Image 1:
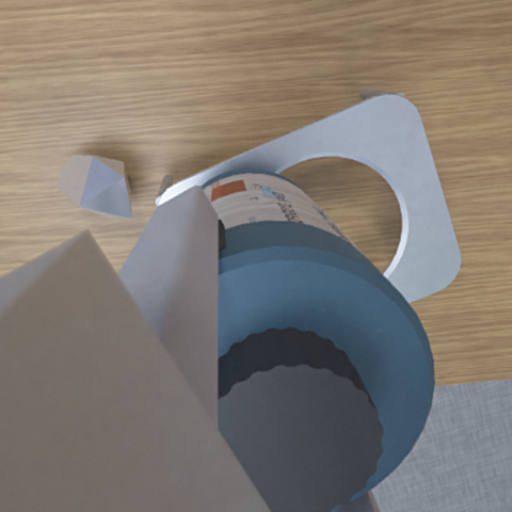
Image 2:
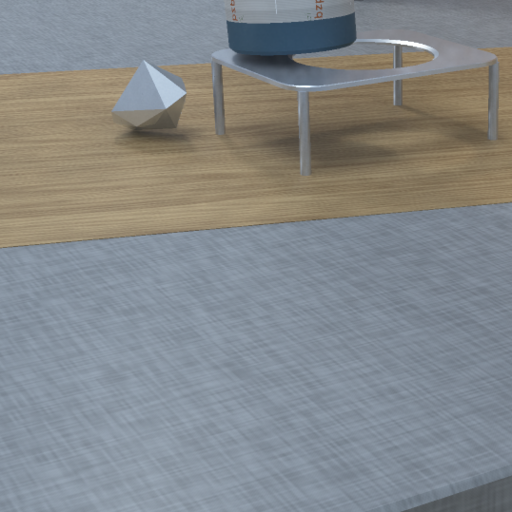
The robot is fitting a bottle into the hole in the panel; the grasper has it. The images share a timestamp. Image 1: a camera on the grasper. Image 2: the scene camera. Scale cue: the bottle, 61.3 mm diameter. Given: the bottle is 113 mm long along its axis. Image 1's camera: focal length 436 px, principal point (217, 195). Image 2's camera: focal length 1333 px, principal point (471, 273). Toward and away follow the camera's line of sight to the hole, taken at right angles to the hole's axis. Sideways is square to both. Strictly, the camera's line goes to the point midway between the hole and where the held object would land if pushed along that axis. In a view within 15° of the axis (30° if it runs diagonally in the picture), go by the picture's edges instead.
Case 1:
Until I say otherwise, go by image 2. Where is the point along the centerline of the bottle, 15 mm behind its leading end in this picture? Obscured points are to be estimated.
(290, 15)
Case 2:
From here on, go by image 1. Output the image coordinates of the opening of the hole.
(324, 235)
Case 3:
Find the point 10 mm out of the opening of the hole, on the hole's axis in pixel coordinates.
(331, 244)
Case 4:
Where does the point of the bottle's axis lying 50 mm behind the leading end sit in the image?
(259, 289)
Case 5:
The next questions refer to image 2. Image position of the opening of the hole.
(363, 53)
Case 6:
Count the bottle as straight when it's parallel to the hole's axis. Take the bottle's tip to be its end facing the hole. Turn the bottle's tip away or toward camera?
away
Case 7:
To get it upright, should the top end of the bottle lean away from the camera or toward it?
toward
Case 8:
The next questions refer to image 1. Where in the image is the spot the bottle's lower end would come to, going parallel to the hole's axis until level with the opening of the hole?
(247, 235)
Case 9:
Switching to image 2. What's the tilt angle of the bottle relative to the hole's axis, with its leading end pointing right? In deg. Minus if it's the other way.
2.9
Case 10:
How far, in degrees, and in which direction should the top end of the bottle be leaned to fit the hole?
2.9° to the right
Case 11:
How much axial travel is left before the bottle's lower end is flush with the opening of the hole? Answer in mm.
5 mm
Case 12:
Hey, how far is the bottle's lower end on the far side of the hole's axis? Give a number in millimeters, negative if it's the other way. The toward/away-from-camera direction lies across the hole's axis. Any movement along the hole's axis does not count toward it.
-4
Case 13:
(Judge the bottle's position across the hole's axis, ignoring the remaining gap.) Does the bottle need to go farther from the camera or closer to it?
Farther from the camera, by 4 mm.
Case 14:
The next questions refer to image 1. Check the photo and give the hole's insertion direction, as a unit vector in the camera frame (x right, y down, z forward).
[-0.04, -0.28, 0.96]
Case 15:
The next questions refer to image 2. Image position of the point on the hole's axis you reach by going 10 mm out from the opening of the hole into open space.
(363, 33)
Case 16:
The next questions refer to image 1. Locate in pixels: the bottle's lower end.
(248, 239)
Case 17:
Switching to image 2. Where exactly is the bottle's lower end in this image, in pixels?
(293, 46)
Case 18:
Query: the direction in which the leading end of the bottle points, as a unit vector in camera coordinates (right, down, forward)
[0.05, 0.95, 0.30]
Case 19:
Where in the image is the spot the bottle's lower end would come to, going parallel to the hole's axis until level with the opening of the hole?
(293, 55)
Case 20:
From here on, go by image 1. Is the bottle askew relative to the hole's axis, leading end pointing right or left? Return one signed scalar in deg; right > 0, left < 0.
0.1
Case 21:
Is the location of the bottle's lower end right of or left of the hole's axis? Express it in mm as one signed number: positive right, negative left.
-30
